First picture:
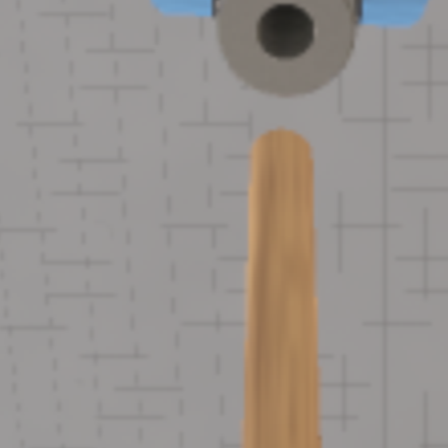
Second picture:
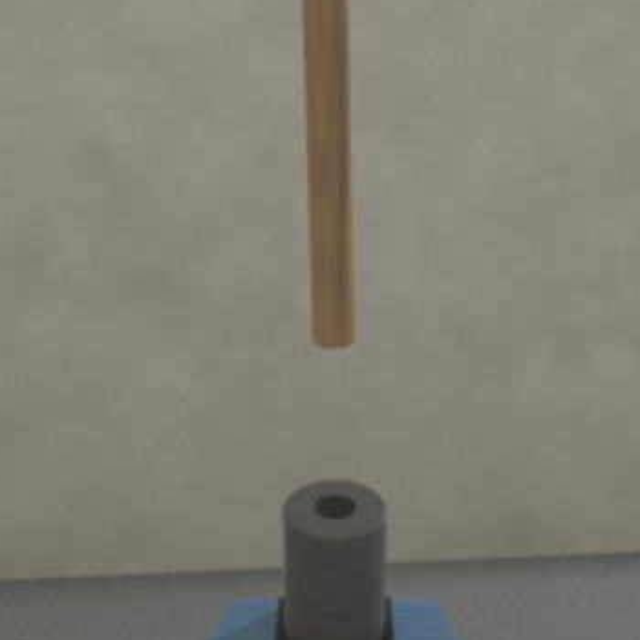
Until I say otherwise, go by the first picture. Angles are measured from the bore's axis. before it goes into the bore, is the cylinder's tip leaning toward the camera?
yes
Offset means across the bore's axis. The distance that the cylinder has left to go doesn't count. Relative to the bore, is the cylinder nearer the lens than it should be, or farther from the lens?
Farther
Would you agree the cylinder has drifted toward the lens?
No
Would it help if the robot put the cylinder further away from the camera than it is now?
No
